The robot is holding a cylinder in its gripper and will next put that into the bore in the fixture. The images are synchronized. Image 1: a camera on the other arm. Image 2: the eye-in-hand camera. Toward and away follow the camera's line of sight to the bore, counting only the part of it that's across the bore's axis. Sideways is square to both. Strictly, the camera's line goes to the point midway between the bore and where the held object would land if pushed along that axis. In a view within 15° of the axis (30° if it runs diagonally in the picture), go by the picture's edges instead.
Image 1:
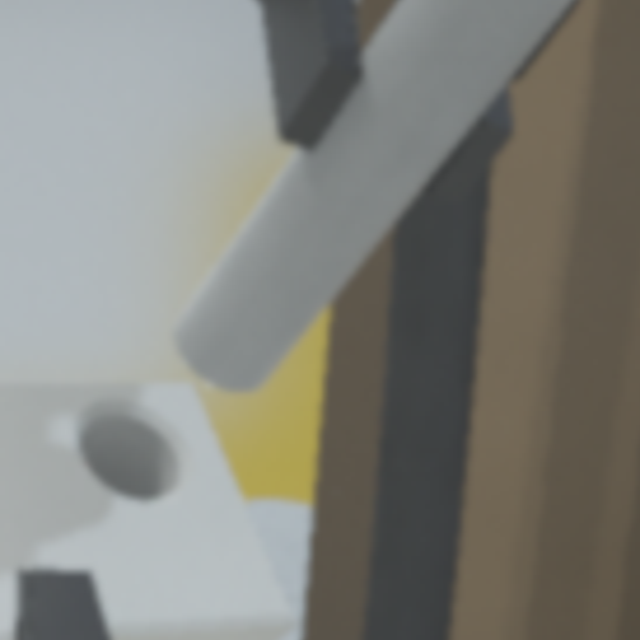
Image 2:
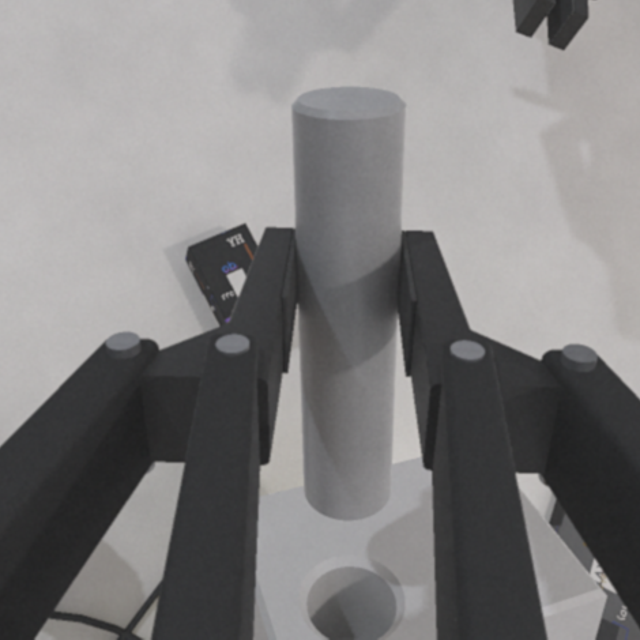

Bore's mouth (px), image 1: (134,450)
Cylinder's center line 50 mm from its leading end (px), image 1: (369,152)
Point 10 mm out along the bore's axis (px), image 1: (155,419)
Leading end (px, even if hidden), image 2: (347,491)
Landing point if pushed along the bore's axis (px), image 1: (143,463)

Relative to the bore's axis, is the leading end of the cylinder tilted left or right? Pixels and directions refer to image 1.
Left

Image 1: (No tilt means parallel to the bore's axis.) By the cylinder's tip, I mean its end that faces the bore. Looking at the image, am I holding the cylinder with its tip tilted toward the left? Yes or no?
Yes
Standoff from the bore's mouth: 33.0 mm
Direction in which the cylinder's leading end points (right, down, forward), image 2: [0.01, 0.89, 0.45]

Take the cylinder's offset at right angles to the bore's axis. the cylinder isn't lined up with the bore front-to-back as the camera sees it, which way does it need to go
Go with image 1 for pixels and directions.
back, away from the camera
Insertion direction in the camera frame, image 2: [-0.01, 0.89, 0.46]
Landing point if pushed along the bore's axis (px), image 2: (343,588)
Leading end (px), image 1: (219,354)
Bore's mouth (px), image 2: (351,598)
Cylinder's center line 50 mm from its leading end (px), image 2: (348,301)

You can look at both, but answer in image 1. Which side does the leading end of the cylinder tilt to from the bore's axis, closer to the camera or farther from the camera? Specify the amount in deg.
0 degrees
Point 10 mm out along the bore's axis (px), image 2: (353,570)
